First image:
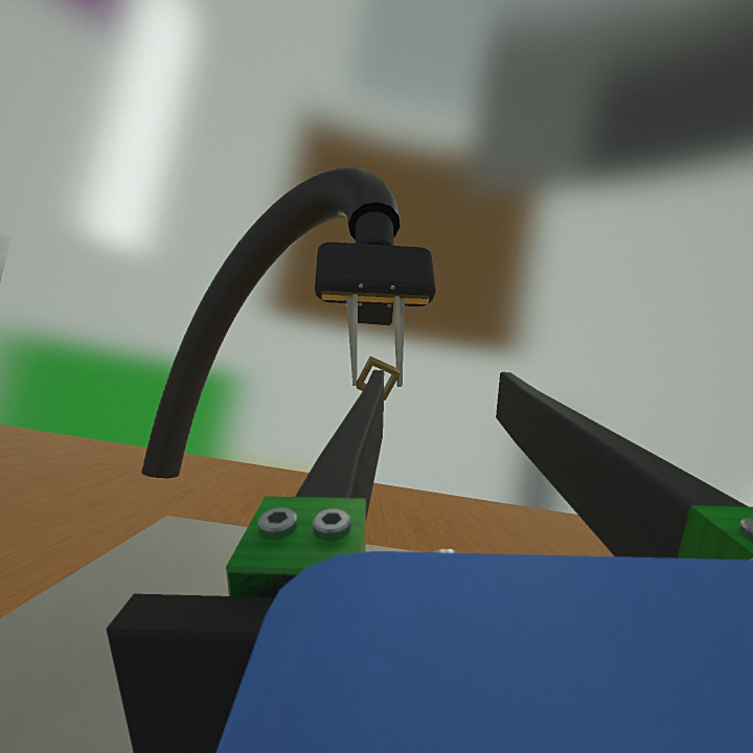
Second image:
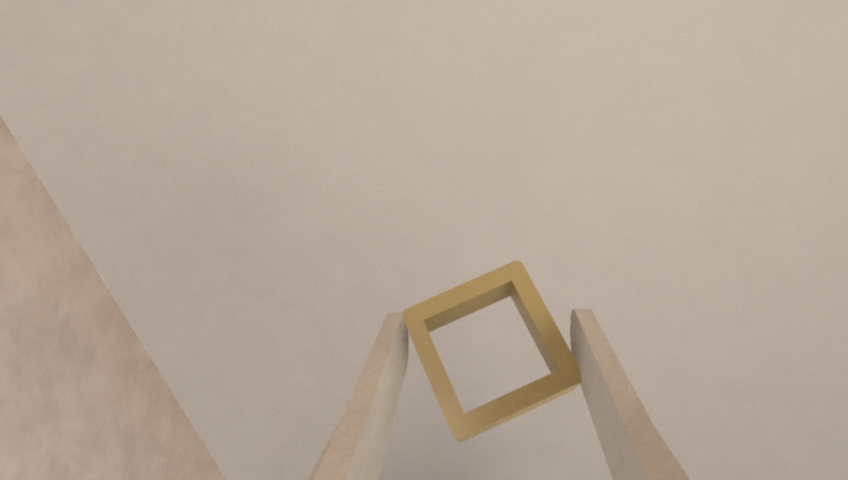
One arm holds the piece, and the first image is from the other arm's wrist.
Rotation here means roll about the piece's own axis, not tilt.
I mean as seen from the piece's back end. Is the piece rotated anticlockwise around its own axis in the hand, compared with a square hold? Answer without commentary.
Yes
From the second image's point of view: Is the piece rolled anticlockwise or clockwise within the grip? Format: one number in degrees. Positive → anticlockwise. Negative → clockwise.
24
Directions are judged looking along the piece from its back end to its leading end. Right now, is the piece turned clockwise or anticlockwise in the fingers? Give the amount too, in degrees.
24° anticlockwise
